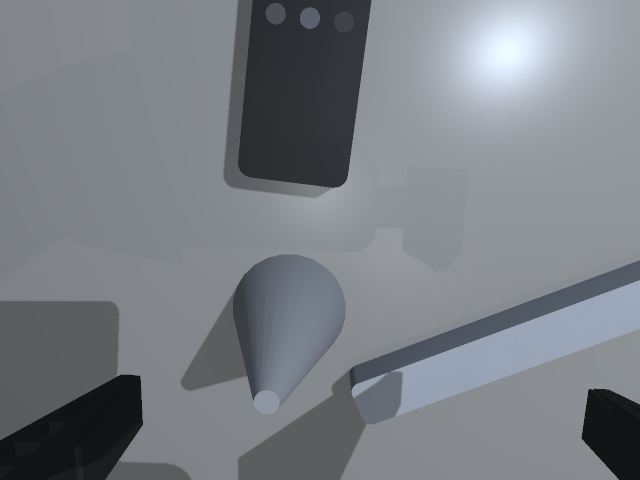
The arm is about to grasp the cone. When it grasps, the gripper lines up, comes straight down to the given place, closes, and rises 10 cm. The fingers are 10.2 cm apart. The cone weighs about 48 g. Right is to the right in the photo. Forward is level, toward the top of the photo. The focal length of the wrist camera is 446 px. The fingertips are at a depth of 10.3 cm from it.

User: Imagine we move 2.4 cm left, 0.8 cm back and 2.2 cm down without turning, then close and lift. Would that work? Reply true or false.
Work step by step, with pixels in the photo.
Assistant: Open fingertips: (90, 383) and (450, 394)
Their height above the table: 6.7 cm
Way in: clear.
The fingers overlap it by 0.7 cm from their tips.
Width at the pads: 1.0 cm
Once gripped, the pads press on it about 15° from head-on.
Weight: about 48 g
Center of mass: (284, 328), 0.0 cm horizontally from the middle of where it's gripped
The pads can hold that.
Answer: true

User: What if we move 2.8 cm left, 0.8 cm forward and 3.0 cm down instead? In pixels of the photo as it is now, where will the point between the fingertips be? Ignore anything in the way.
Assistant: (258, 326)

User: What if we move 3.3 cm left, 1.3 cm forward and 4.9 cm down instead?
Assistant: (252, 290)

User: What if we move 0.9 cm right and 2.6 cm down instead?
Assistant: (384, 357)
